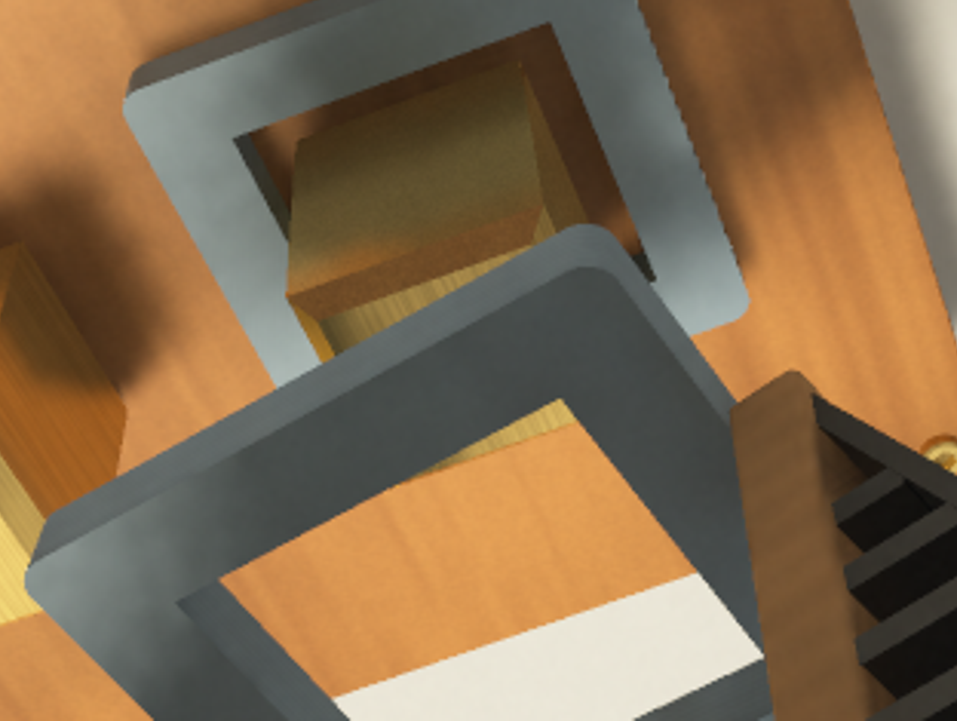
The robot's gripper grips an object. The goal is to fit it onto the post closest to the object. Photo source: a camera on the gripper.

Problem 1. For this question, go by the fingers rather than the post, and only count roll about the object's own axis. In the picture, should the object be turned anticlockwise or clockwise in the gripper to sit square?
anticlockwise
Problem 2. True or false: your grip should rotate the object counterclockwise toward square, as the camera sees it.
True
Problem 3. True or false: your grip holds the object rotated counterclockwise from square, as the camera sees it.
False
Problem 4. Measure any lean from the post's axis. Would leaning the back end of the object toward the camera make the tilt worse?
Yes
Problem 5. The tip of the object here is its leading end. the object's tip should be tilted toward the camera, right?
yes
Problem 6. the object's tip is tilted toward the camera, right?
no
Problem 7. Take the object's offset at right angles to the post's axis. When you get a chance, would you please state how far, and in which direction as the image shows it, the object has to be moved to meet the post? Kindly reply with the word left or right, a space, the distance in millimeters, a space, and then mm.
left 1 mm
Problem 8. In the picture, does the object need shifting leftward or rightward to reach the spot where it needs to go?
It needs shifting leftward.
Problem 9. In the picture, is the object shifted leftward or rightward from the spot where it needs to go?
It's shifted rightward.
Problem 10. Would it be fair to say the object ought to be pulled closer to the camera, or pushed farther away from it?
pulled
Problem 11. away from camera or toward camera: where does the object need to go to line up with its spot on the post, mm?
toward camera, 2 mm
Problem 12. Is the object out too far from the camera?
Yes
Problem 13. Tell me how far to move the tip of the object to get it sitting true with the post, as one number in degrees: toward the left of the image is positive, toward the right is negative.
5°
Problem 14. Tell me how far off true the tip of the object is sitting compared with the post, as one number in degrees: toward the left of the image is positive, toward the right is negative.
-5°
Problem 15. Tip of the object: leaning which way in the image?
Right
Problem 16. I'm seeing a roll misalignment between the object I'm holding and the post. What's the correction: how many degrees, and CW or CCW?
13° CW
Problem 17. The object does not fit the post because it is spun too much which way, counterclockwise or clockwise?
counterclockwise
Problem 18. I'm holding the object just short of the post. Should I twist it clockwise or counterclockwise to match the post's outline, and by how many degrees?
Clockwise, 13 degrees.
